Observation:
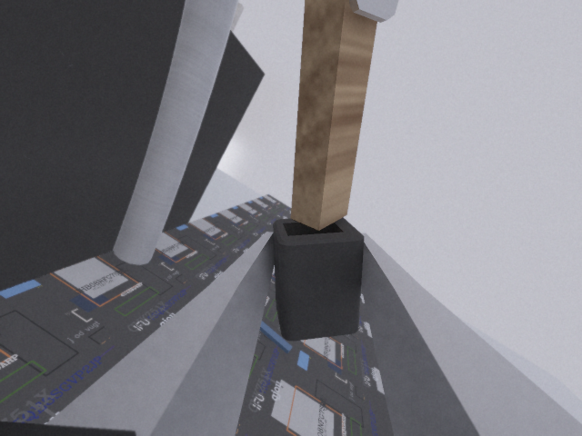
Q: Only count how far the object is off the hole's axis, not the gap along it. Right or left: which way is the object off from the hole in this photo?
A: It's off to the right.

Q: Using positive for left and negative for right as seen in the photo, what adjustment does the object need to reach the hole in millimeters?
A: +3.0 mm

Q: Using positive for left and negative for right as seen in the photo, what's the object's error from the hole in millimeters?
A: -3.0 mm

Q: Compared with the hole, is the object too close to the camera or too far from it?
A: Too far

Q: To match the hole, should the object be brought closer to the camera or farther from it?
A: Closer

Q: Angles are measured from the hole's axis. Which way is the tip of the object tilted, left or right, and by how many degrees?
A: Left, 5 degrees

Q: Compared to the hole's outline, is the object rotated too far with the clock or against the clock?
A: against

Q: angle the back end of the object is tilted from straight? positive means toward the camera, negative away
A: +8°

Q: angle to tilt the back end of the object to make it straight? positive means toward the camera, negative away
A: -8°

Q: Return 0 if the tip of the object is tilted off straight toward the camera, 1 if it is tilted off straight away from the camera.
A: 1
